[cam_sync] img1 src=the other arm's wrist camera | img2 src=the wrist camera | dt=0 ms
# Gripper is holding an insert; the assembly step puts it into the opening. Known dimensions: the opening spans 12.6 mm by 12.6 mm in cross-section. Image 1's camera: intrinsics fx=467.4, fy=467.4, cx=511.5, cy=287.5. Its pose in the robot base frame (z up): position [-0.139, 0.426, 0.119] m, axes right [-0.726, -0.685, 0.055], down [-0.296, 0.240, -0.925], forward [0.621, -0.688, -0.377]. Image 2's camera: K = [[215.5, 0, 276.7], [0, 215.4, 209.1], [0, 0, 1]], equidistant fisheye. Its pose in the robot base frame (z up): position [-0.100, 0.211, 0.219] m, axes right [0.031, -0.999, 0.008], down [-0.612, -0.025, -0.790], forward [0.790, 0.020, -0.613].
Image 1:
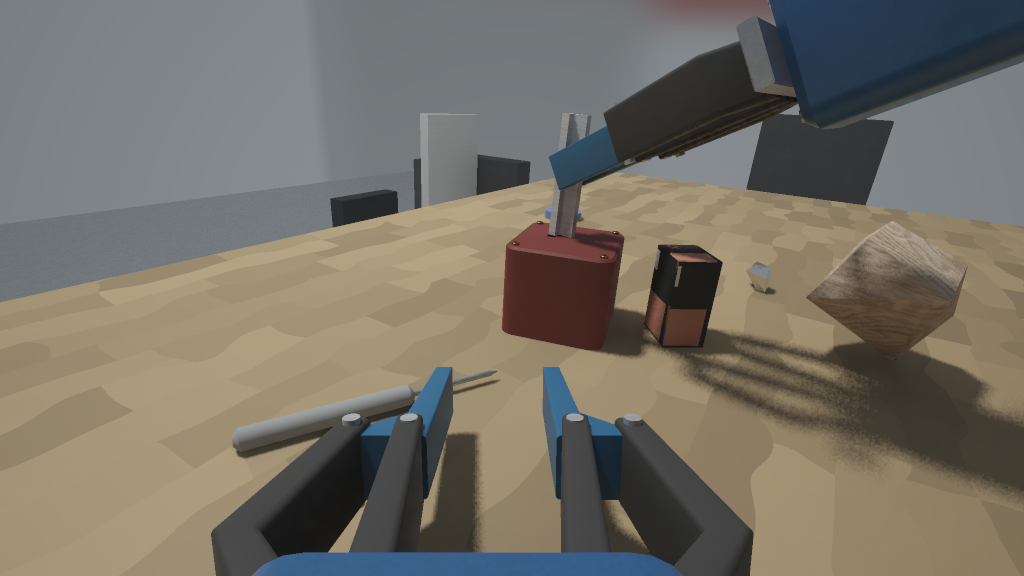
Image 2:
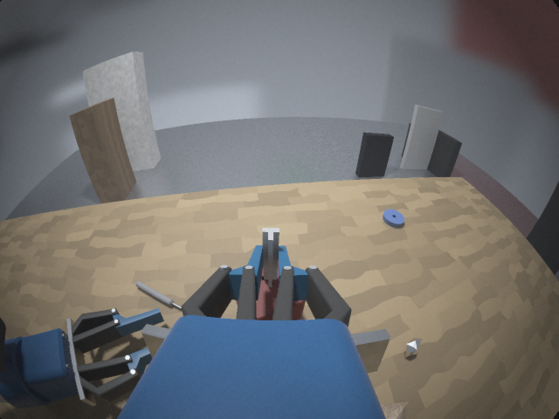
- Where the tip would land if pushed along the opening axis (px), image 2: [270, 281]
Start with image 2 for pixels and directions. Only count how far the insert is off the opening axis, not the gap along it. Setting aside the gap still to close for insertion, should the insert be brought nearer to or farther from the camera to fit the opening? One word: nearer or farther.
farther
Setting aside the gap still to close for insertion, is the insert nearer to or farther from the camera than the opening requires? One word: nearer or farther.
nearer
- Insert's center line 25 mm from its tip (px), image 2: [270, 265]
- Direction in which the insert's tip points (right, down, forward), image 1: [-0.08, 0.92, 0.37]
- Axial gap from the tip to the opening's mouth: 0.3 mm
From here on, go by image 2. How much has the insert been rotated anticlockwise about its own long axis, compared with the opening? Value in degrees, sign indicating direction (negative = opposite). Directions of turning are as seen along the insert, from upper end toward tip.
-23
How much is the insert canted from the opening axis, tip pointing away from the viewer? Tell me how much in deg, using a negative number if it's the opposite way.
1
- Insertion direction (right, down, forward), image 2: [-0.01, 0.79, 0.61]
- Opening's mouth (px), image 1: [560, 235]
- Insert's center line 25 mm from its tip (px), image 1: [569, 190]
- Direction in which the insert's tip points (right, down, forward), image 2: [-0.03, 0.78, 0.63]
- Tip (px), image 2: [270, 281]
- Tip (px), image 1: [563, 234]
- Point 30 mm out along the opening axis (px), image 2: [268, 260]
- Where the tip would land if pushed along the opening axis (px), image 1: [563, 235]
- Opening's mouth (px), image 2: [269, 279]
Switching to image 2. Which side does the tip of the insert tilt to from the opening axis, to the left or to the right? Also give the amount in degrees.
1° left
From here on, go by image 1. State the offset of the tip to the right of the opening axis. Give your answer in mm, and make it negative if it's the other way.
2.1
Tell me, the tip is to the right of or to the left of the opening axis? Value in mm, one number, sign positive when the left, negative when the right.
-2.1
